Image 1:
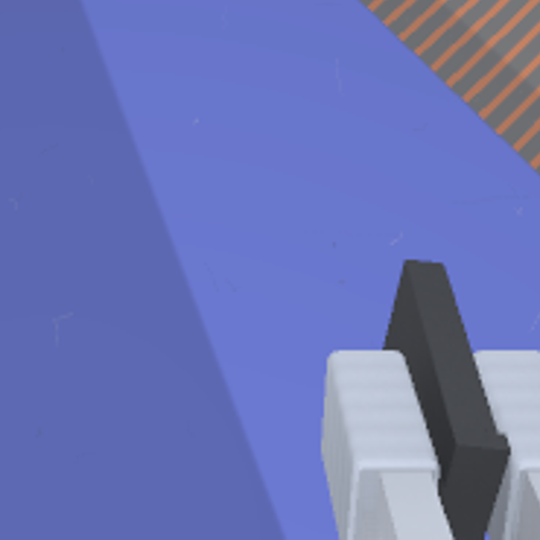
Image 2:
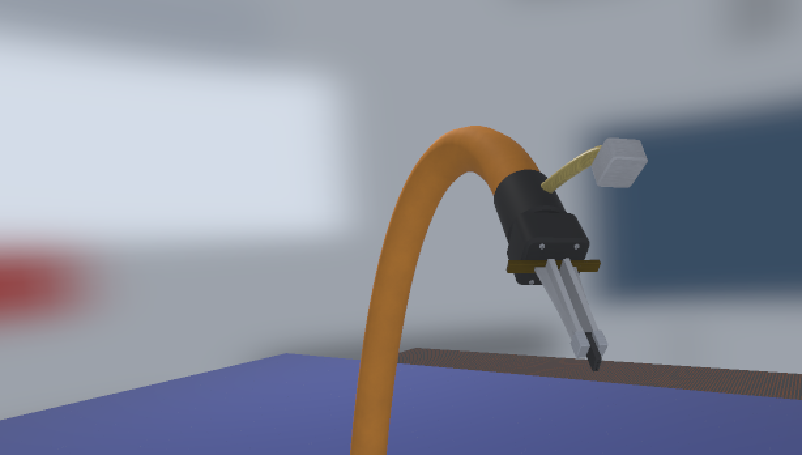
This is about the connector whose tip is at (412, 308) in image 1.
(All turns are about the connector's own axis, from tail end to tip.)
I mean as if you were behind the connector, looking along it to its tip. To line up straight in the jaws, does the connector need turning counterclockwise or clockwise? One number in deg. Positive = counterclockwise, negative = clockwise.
6
